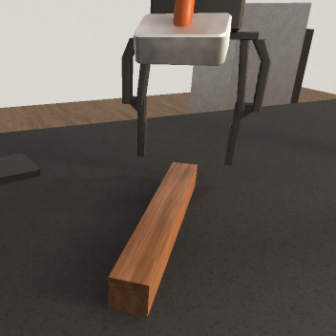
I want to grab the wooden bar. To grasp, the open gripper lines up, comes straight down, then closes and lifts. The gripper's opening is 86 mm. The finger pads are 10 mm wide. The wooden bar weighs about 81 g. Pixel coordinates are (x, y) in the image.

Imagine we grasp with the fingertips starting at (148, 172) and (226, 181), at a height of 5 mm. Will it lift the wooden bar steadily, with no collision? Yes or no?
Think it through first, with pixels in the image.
Way in: clear.
Between the pads: nothing. They close 7 mm to the side of it.
Answer: No
